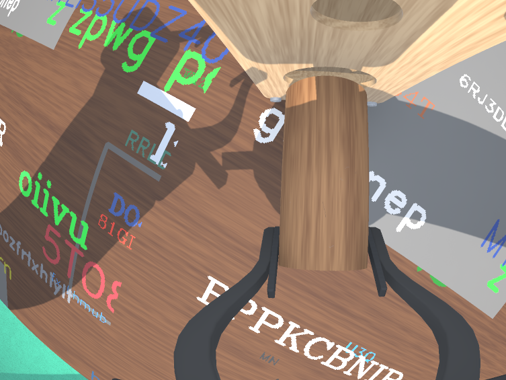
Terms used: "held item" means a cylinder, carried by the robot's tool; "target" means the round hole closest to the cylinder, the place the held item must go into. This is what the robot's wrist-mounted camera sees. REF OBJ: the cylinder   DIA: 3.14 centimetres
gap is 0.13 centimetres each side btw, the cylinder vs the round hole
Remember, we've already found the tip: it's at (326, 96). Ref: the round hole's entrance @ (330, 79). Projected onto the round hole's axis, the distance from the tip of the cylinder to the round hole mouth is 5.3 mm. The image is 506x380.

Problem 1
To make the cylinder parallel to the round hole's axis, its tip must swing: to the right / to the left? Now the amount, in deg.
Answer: Right, 1°

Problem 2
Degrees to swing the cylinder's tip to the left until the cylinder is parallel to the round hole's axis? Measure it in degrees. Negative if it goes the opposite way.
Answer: -1

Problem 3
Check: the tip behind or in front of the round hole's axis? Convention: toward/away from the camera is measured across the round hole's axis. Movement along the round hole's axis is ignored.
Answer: Behind

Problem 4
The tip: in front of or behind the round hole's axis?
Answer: Behind

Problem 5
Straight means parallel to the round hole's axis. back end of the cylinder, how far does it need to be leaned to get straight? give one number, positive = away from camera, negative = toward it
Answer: +18°

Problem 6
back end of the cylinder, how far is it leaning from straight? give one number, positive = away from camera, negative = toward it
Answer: -18°
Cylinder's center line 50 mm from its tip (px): (324, 225)
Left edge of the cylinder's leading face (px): (286, 96)
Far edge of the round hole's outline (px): (329, 89)
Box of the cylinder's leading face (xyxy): [286, 75, 366, 113]
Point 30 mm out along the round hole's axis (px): (327, 159)
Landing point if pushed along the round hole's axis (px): (326, 83)
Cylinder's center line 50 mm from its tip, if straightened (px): (322, 221)
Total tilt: 18°
